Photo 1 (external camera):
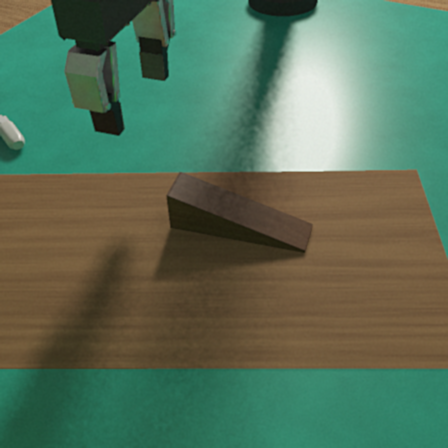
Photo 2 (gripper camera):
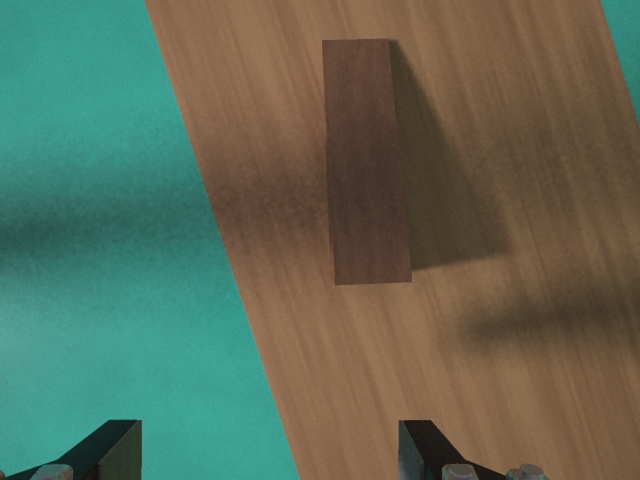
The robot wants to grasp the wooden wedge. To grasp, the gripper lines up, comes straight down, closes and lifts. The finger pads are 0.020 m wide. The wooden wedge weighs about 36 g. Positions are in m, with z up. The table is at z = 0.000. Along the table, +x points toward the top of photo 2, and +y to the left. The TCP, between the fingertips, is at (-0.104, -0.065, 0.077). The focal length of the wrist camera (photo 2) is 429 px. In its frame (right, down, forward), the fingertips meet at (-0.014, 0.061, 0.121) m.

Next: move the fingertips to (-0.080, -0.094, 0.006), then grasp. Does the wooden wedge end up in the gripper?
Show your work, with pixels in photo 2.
Open fingertips: (267, 319) and (427, 320)
Their height above the table: 0.006 m
Way in: clear.
Between the pads: nothing. They close 0.008 m to the side of it.
Answer: No
